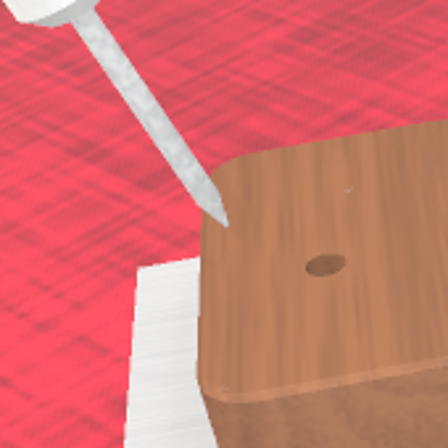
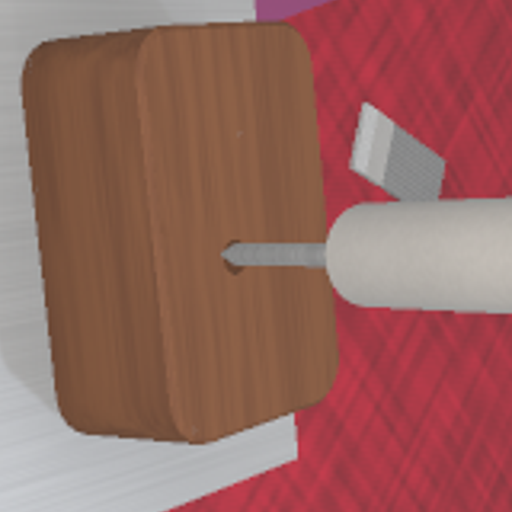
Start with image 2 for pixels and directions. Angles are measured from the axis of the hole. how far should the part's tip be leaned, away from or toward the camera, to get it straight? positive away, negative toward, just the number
-18°
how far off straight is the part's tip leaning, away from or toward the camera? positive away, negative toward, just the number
+18°
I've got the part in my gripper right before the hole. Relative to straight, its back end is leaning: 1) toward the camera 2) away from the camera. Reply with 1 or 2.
1
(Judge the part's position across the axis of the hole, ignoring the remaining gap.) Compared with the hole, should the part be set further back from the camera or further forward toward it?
Further back
